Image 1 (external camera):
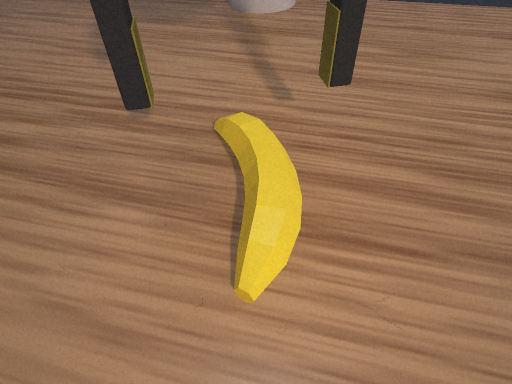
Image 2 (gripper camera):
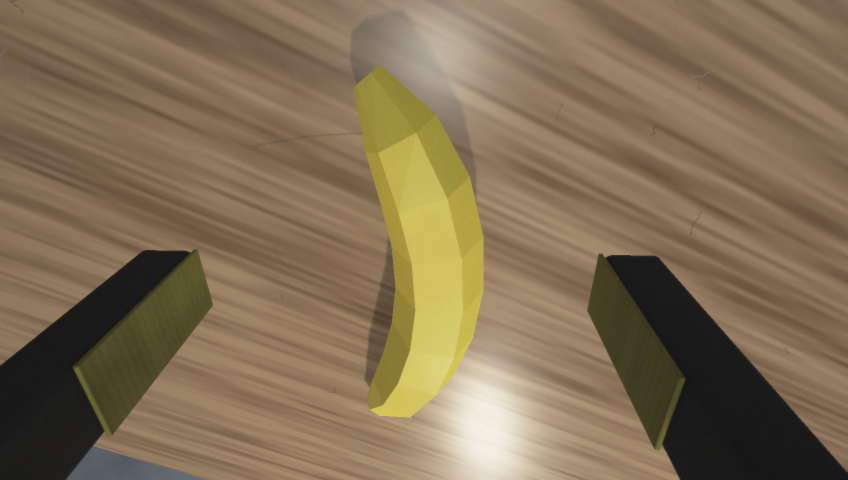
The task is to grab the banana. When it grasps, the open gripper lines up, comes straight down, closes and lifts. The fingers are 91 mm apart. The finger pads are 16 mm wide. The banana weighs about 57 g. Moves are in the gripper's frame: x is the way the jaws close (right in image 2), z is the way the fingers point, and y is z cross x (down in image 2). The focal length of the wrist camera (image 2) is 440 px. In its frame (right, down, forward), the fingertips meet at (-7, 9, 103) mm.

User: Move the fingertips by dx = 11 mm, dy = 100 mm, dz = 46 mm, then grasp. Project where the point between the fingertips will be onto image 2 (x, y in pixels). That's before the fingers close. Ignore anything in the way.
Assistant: (440, 417)

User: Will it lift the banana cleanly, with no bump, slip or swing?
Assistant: No.
